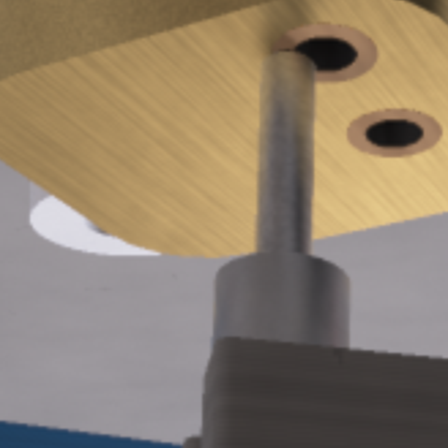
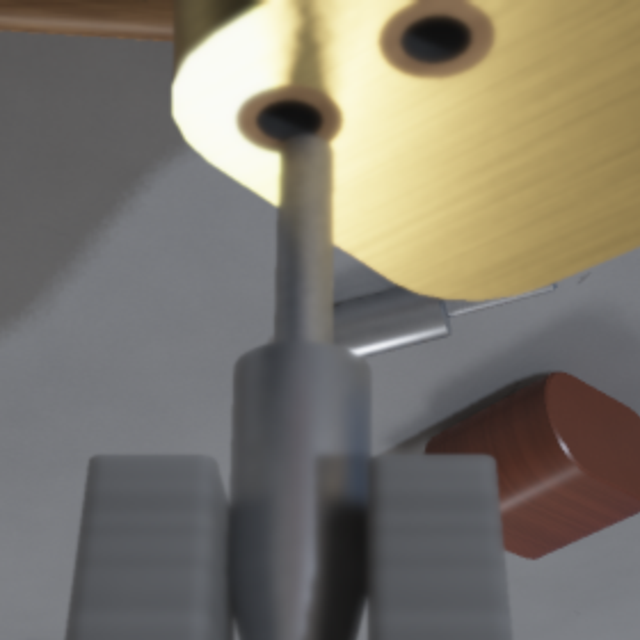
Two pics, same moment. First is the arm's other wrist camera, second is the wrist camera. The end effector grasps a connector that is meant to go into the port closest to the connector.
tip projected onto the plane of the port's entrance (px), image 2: (306, 142)

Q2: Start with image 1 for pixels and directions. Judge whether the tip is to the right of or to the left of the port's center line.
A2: left
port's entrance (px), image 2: (289, 120)
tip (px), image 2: (306, 144)
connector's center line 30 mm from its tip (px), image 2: (299, 538)
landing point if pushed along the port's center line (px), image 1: (288, 58)
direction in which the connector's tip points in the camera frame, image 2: [0.00, -0.96, 0.29]
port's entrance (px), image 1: (324, 54)
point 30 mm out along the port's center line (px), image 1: (329, 447)

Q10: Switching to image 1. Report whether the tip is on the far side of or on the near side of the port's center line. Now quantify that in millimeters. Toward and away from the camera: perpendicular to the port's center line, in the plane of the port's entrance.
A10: far side, 0.6 mm

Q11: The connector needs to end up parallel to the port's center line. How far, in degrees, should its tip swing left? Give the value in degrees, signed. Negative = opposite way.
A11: +1.4
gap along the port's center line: 0.2 mm
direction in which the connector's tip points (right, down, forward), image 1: [0.00, -0.96, 0.29]

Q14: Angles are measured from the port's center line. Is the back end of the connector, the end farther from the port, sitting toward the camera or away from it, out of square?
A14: Toward the camera

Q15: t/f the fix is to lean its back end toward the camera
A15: false
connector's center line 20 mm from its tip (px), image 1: (282, 309)
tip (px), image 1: (288, 61)
